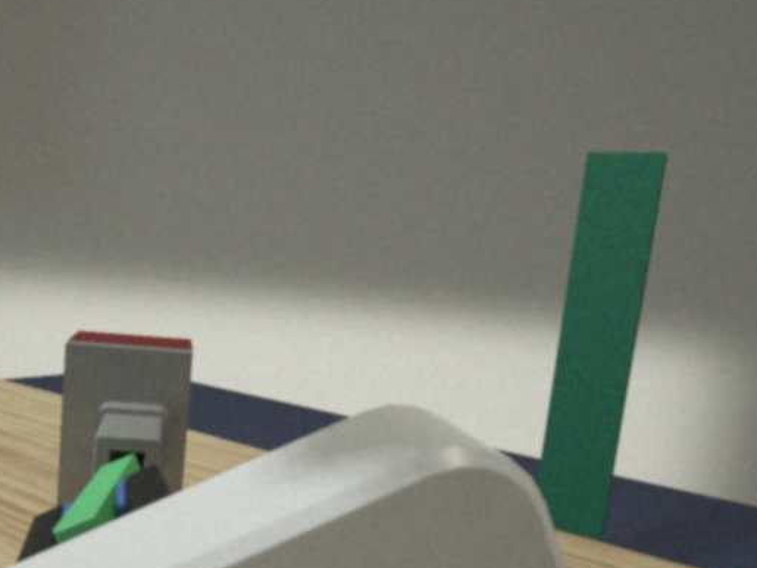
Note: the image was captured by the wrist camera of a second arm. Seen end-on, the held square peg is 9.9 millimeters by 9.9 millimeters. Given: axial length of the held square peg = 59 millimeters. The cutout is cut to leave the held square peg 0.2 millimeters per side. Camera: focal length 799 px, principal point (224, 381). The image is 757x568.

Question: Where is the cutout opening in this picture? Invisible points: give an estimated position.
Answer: (126, 469)

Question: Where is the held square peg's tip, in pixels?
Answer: (125, 475)

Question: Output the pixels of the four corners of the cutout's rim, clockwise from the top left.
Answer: (109, 450), (145, 453), (143, 487), (107, 485)

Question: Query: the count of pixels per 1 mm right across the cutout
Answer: 3.5

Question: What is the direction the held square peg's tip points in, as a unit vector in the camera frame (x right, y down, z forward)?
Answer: [0.02, -0.13, 0.99]

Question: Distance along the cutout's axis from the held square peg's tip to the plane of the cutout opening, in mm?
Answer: 5.9 mm

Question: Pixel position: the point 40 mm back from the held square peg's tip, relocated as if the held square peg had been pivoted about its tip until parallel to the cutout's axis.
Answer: (115, 524)

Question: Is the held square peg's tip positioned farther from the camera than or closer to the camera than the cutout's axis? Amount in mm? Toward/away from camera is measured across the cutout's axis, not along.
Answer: farther, 0.2 mm

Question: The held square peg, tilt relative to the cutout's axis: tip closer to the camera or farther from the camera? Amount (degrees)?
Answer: farther, 1 degree

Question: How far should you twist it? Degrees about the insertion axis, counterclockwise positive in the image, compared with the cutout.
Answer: -27

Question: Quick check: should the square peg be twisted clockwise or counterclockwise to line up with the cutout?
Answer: clockwise

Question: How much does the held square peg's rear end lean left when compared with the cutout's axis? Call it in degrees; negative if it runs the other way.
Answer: 5

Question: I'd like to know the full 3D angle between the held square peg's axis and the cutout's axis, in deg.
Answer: 6 degrees
